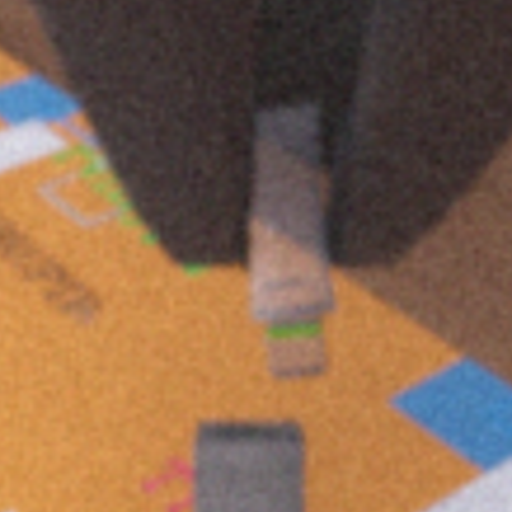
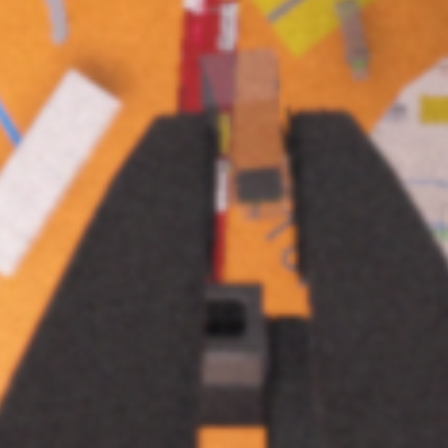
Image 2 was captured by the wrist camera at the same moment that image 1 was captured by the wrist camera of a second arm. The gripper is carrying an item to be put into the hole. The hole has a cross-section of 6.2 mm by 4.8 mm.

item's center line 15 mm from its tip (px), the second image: (251, 140)
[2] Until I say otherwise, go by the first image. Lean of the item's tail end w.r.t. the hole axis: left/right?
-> left
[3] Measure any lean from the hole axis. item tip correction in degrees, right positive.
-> -5.3
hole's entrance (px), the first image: (248, 430)
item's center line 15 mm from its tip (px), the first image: (284, 233)
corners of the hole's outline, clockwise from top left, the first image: (217, 424), (280, 424), (281, 436), (216, 436)
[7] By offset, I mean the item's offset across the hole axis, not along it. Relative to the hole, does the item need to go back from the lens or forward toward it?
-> Forward toward the lens, 13.1 mm.
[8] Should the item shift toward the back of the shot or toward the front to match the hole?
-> Toward the front
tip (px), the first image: (297, 373)
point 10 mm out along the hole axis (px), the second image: (217, 278)
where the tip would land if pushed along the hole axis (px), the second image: (264, 216)
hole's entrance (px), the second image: (220, 317)
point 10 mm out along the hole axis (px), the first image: (248, 327)
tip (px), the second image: (263, 205)
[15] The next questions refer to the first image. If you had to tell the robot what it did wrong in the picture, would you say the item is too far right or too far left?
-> I'd say it's too far right.
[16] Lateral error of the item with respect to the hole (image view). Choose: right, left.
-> Right
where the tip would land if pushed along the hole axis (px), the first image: (297, 401)
